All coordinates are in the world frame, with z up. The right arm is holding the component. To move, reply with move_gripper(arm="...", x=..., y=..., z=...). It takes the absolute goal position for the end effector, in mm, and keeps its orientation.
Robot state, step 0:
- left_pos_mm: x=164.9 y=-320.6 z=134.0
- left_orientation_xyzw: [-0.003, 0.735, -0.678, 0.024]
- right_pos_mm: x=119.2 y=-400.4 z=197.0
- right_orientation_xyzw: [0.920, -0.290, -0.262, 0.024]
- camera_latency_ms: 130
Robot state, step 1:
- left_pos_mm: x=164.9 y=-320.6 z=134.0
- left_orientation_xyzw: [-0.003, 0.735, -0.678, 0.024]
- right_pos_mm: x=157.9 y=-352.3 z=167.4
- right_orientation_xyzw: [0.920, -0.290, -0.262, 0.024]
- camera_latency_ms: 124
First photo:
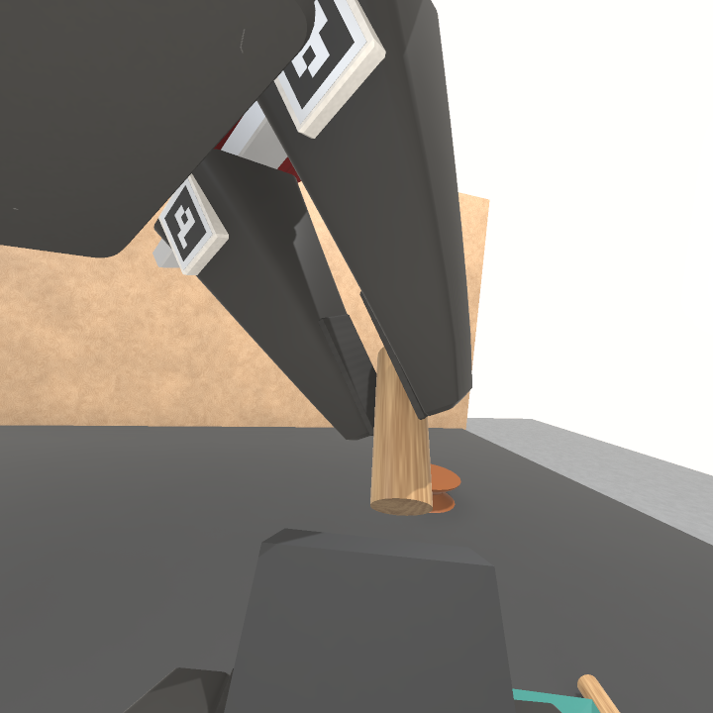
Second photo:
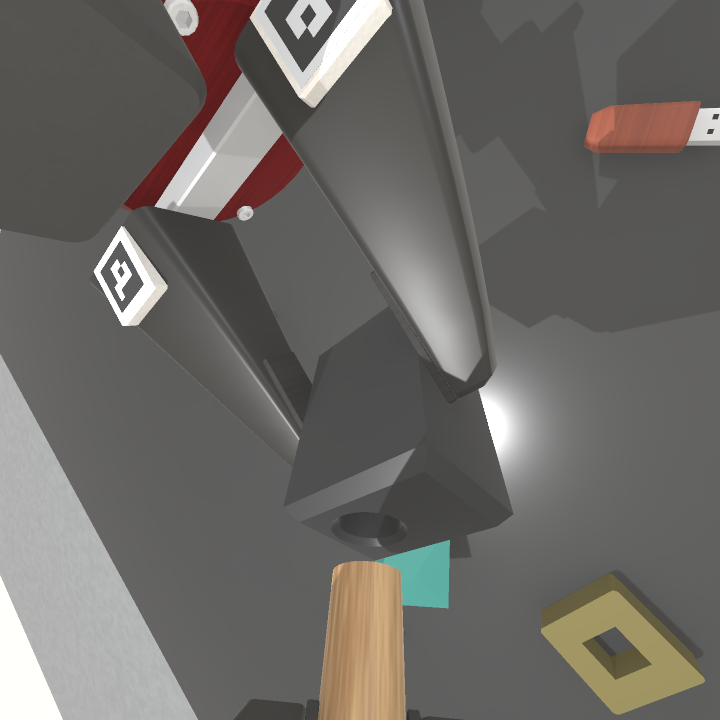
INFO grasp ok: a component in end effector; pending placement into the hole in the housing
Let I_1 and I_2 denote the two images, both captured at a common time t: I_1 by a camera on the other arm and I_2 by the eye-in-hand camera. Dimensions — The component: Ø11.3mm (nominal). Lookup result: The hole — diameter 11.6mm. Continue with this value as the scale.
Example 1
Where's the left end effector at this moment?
x=164.9 y=-320.6 z=134.0
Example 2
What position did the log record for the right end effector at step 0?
x=119.2 y=-400.4 z=197.0
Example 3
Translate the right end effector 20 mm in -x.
move_gripper(arm="right", x=137.9, y=-352.3, z=167.4)
